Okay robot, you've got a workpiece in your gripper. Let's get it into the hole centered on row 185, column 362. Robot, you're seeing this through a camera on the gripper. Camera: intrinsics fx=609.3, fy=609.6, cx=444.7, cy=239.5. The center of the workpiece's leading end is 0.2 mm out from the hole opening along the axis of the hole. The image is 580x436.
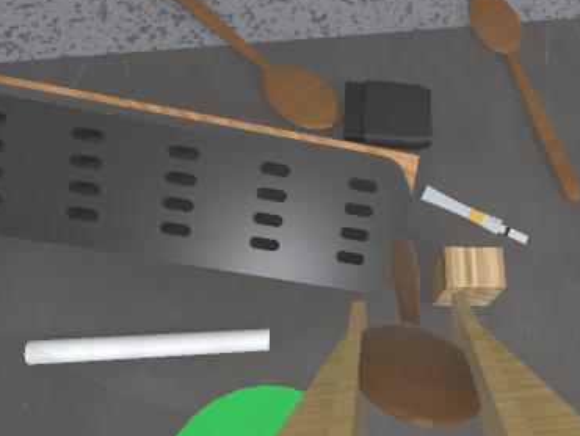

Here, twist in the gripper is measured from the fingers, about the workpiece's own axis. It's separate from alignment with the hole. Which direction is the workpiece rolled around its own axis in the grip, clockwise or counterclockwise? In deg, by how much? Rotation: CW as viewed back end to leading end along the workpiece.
18.8 deg clockwise

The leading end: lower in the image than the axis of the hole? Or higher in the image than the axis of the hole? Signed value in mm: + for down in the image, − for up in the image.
19.9

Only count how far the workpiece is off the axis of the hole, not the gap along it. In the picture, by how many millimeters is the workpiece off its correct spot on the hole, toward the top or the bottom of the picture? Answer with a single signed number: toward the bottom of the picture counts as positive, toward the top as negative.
+19.9 mm

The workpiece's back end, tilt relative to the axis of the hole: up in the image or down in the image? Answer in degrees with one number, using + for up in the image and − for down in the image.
0.0

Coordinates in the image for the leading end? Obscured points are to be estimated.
[399, 238]

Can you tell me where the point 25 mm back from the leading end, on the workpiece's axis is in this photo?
[402, 256]

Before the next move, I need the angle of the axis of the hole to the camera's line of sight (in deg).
8.5

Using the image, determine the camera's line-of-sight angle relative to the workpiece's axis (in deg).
13.4

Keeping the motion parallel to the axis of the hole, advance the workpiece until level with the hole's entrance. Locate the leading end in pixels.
[399, 238]
